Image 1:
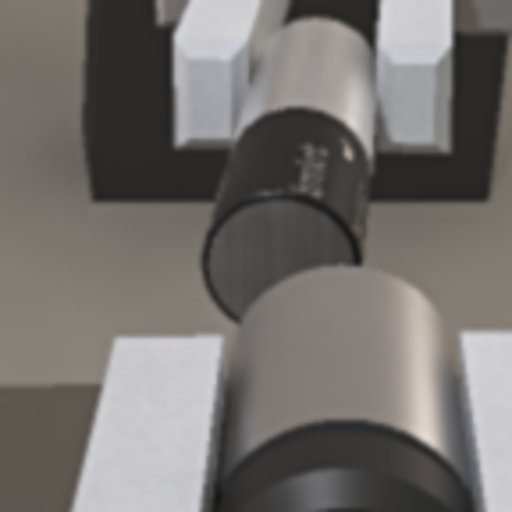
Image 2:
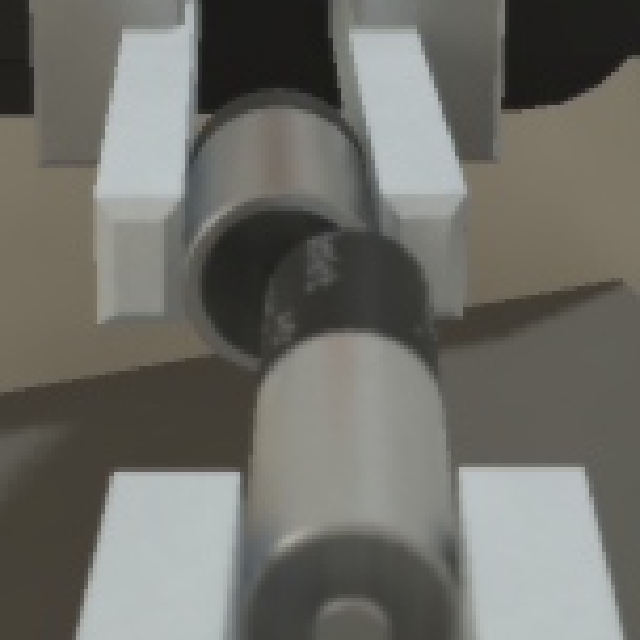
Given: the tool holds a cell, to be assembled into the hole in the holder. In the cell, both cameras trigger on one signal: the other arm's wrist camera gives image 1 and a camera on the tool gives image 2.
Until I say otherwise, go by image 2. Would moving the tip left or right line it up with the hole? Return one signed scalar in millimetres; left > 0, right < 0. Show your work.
Tip at (349, 304), hole at (284, 285)
Gap along the axis ≈ 11.9 mm
Pushed straight in, it lands at (341, 251)
Its miss has a component of 60.9 px right
Scale that way ≈ 10.98 px/mm
Offset = 60.9 / 10.98 = 5.5 mm
=> 5.5
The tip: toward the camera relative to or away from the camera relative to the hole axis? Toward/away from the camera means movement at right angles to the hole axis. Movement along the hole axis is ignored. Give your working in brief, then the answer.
Image 2: tip at (349, 304), hole at (284, 285)
Image 1: tip at (281, 267), hole at (342, 365)
Let g be the gap along the axis, d the offset away from image 2's camera, and s the offset to the right in image 2
s ≈ 5.5 mm
In image 2 it looks 2.0 mm out along the axis: 0.39 g + 0.92 d - 0.03 s = 2.0
In image 1 it looks 8.6 mm out along the axis: 0.49 g - 0.87 d + 0.08 s = 8.6
Solving: g = 11.9 mm, d = -2.7 mm
=> Toward
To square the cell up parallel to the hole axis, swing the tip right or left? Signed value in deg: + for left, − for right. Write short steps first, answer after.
Tip at (349, 304)
50 mm back along its center line: (350, 625)
If it were straight, that would be at (392, 624)
The difference has a component of 42.3 px left
At about 15.97 px/mm, that's 42.3 / 15.97 = 2.6 mm
Its back end leans asin(2.6 / 50) = 3° that way, so its tip points right
=> 3
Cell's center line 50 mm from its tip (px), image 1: (317, 76)
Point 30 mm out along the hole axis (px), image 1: (340, 215)
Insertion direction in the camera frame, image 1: [0.03, 0.33, -0.94]
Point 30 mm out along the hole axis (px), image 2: (293, 437)
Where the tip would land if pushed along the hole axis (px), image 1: (277, 331)
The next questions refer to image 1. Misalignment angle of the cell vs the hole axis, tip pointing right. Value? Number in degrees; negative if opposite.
-3
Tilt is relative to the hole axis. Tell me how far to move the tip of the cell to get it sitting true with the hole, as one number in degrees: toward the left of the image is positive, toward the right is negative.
-3°
